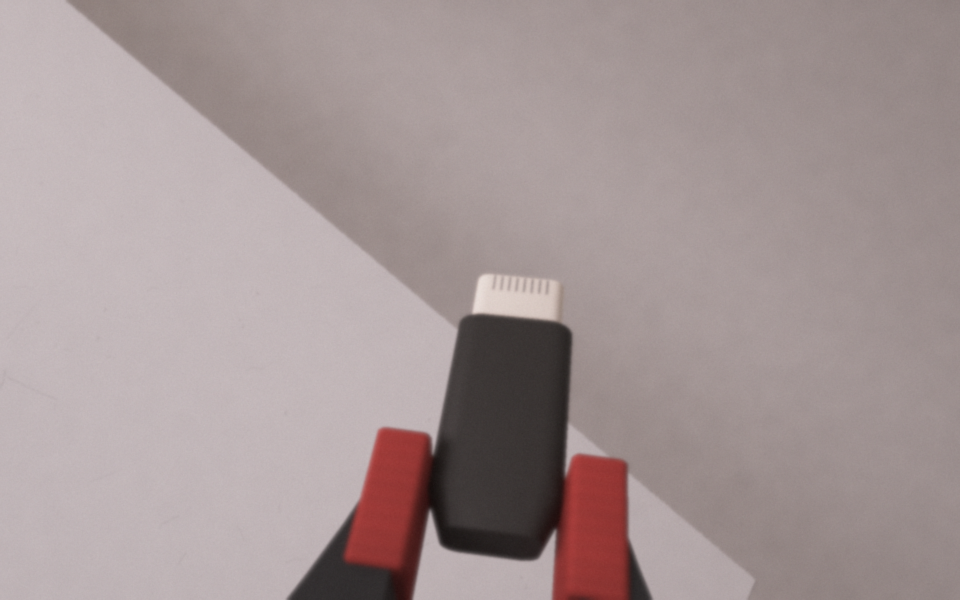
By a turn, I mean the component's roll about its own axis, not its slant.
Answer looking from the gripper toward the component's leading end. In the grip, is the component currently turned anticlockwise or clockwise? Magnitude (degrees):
2° anticlockwise
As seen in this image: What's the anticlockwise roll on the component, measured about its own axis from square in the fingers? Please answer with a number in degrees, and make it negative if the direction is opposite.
2
